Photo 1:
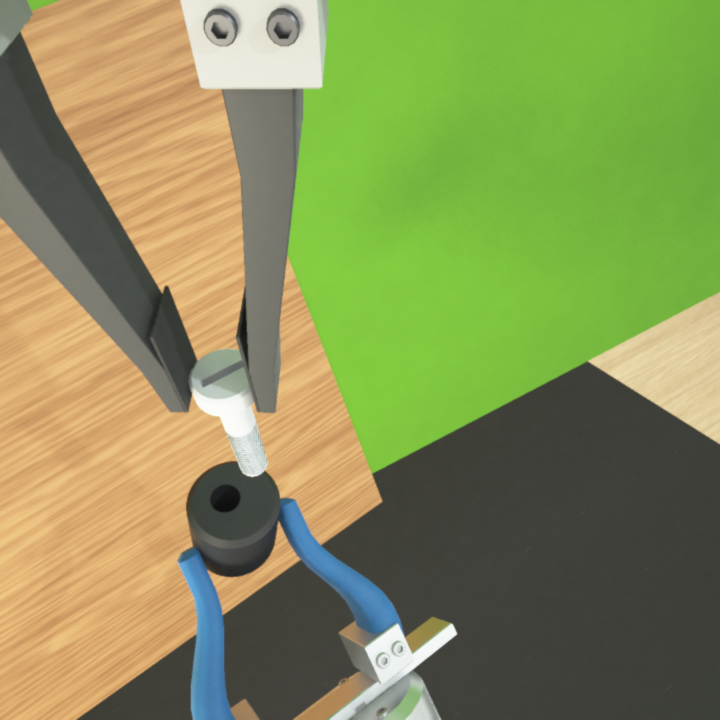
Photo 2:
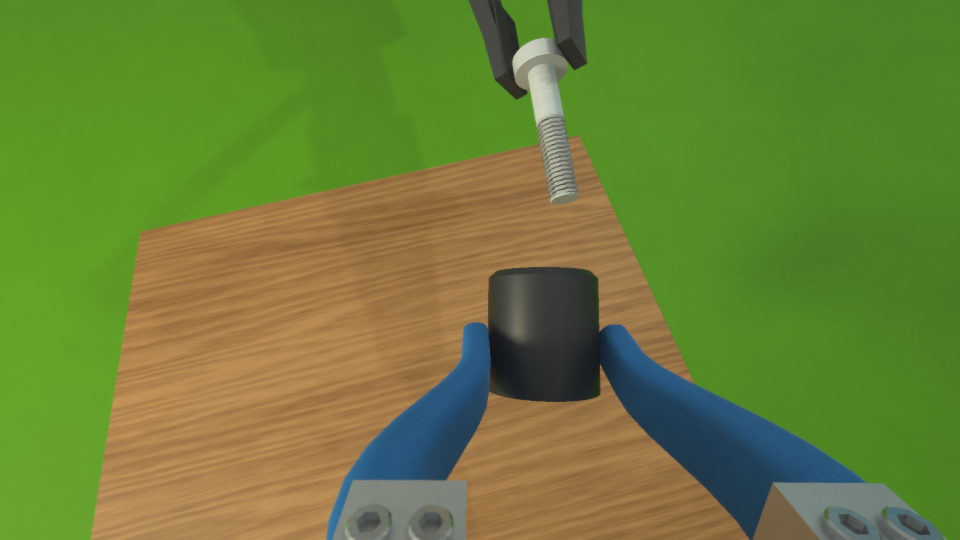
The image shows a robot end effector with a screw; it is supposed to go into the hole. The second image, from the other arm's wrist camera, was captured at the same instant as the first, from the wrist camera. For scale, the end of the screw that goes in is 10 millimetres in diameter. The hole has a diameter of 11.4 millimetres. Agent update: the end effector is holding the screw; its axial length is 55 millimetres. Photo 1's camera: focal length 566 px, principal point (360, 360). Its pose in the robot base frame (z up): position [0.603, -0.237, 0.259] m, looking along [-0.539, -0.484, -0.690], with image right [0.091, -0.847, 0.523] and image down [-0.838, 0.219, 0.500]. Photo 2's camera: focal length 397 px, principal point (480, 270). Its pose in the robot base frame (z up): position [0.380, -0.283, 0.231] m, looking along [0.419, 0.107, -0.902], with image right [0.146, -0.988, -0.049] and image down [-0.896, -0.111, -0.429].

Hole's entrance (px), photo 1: (225, 498)
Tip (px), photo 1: (253, 464)
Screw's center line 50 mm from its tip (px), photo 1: (226, 384)
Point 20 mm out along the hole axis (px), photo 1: (224, 475)
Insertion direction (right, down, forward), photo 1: [-0.16, 0.60, 0.78]
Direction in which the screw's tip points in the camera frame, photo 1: [0.00, 0.60, 0.80]
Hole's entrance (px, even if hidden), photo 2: (533, 273)
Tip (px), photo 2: (564, 199)
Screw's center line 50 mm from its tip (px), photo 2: (540, 69)
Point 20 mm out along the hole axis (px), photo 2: (533, 214)
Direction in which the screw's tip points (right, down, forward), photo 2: [0.13, 0.97, -0.19]
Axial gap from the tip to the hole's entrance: 25 mm
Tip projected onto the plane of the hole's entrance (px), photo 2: (565, 272)
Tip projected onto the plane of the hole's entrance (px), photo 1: (252, 492)
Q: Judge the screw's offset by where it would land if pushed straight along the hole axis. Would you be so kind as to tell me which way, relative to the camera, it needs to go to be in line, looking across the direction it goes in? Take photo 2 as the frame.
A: Away from the camera
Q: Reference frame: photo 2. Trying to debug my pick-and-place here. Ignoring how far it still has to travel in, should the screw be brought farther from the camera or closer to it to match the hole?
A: Farther
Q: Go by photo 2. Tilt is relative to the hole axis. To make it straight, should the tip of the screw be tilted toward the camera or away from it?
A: The tip should be tilted 3° away from the camera.
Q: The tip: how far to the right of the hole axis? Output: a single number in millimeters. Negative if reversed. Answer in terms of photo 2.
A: 10
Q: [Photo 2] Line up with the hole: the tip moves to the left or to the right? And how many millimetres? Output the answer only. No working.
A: Left, 10 mm
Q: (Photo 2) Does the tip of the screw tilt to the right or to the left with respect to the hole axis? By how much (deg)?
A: Right, 9°
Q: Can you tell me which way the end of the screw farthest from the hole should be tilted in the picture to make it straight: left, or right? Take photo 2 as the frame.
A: Right
